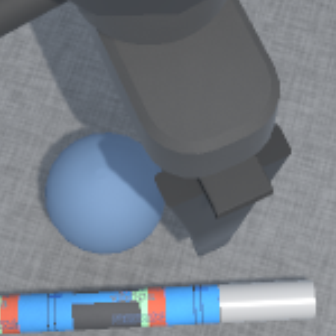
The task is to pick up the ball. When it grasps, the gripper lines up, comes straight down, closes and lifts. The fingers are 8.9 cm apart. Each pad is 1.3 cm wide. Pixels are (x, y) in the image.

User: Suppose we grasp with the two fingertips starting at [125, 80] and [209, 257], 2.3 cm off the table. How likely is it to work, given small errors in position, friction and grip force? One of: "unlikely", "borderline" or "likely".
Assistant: unlikely
